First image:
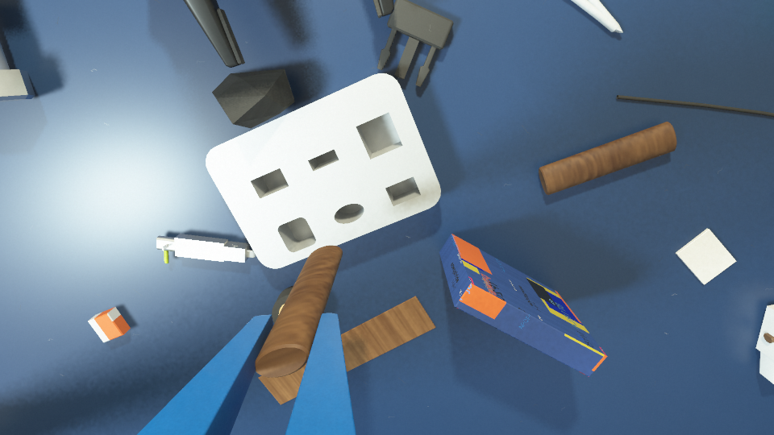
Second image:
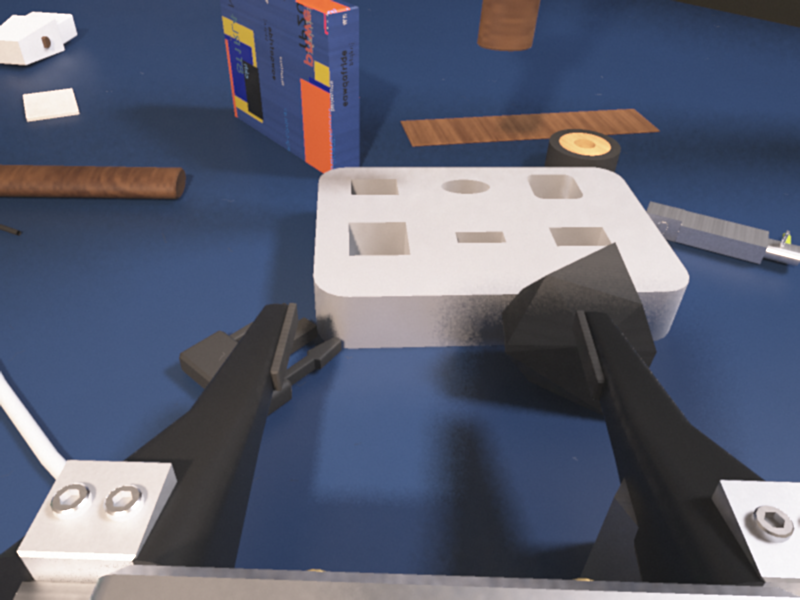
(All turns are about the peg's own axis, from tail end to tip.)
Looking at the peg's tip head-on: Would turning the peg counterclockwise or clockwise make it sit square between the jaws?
Counterclockwise
